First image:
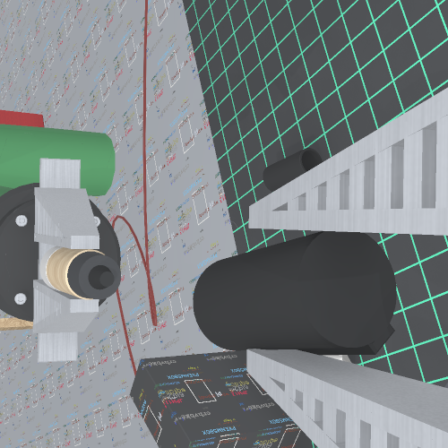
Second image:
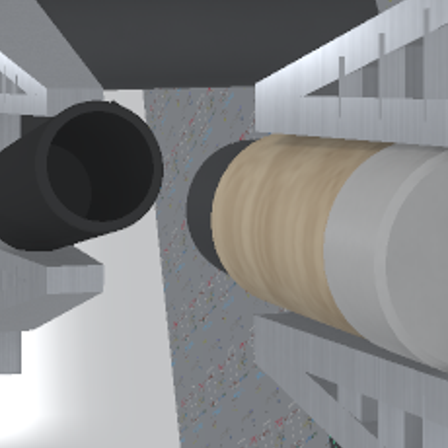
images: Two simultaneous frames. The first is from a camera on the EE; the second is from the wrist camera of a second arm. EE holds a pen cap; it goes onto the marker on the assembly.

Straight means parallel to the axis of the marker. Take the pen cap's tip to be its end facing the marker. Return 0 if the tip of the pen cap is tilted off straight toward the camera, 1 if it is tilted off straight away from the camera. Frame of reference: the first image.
1
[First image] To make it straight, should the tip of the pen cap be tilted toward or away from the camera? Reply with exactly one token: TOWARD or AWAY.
TOWARD
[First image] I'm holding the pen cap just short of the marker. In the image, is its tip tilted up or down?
Down
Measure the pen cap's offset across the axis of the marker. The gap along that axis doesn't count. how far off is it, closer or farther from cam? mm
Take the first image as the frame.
farther, 6 mm
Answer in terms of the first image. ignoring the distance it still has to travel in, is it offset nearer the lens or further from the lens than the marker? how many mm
further from the lens, 6 mm
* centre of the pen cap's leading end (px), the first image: (233, 303)
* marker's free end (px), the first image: (107, 279)
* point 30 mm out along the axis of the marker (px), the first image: (143, 288)
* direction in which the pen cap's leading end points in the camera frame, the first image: [-0.42, 0.18, 0.89]
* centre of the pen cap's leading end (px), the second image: (100, 166)
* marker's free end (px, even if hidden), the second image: (227, 202)
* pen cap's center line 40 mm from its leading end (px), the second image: (36, 195)
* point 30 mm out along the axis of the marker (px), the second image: (141, 183)
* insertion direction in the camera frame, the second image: [0.28, 0.02, -0.96]
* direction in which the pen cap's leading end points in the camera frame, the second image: [0.29, -0.17, -0.94]
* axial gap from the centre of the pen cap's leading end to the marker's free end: 0.069 m
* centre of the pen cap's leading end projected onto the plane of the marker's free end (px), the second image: (278, 202)
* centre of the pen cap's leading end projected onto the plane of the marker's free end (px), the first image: (125, 278)
